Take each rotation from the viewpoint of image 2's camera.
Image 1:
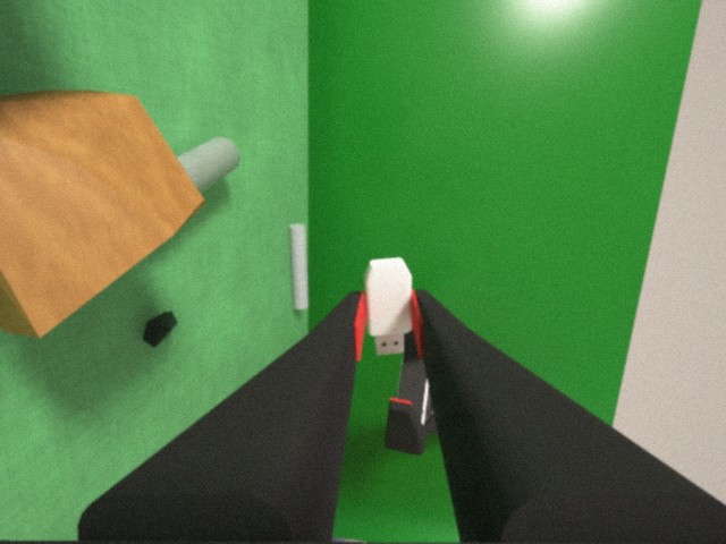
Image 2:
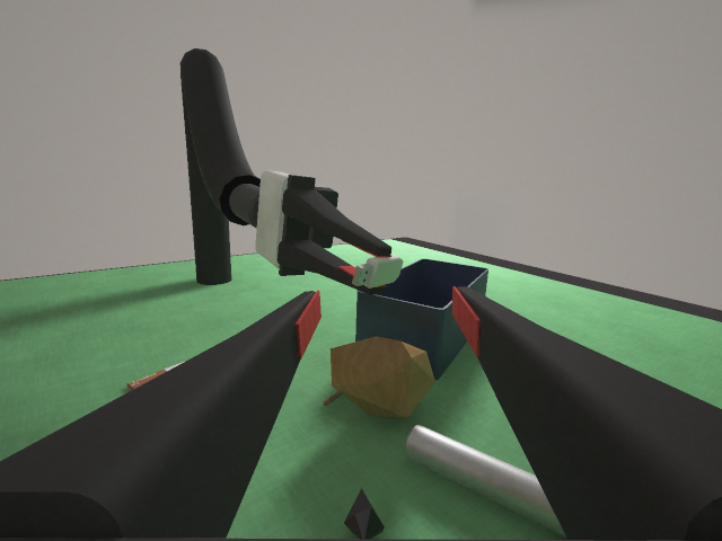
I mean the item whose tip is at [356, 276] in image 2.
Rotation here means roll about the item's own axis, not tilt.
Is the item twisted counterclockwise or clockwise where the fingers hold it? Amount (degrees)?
Clockwise, 7.3°
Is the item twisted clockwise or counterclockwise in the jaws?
Clockwise
